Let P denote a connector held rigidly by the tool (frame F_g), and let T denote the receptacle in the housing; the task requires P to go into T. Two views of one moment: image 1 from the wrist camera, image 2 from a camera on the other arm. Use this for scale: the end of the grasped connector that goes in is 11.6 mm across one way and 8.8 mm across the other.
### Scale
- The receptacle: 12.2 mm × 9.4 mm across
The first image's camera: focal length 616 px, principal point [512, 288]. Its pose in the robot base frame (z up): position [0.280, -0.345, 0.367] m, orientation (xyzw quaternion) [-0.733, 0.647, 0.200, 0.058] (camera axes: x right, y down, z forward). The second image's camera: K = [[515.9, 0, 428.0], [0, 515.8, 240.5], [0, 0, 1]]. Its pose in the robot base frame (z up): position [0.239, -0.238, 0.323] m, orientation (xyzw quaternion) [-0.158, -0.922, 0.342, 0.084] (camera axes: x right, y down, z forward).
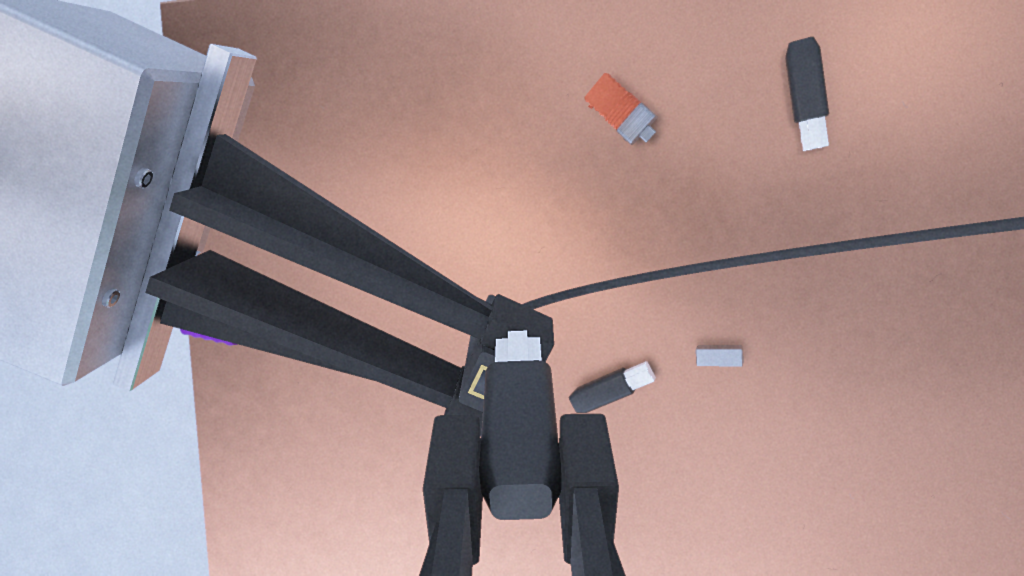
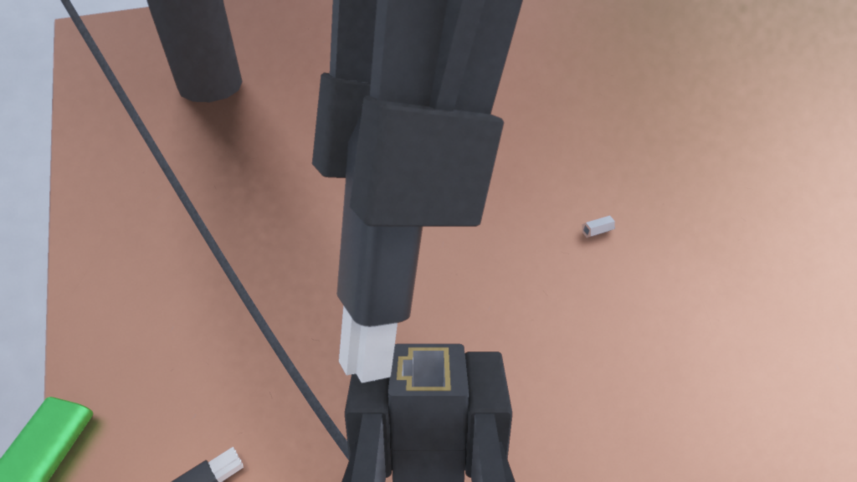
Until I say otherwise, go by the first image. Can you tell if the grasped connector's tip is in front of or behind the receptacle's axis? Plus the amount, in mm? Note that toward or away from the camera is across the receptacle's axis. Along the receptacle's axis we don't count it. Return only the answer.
In front, 12.8 mm

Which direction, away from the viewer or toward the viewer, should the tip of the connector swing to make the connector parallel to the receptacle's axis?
Away

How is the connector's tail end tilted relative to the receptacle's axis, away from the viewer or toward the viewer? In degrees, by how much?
Away, 9°

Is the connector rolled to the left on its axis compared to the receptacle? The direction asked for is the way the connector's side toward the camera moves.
Yes

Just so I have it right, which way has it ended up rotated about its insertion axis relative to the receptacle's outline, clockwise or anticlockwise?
Anticlockwise

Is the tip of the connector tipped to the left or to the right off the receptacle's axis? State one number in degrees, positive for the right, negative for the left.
0

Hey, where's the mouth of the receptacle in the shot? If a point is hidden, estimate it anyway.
[498, 388]

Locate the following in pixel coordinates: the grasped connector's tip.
[518, 348]

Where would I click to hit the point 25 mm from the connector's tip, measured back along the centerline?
[519, 405]

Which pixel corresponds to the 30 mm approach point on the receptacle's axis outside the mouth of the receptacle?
[495, 448]

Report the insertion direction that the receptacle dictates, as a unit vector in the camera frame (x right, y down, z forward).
[0.01, -0.31, 0.95]

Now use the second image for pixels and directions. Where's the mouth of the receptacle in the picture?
[428, 367]

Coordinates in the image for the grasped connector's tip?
[366, 364]

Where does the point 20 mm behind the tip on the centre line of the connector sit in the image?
[374, 285]

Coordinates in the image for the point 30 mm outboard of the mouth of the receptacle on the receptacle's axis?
[428, 248]

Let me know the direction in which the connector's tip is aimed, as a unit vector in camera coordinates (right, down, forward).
[-0.14, 0.91, 0.38]

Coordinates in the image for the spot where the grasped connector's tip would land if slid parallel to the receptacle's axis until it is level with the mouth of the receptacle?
[366, 368]

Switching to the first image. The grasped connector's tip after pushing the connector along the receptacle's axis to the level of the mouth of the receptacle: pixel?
[518, 346]
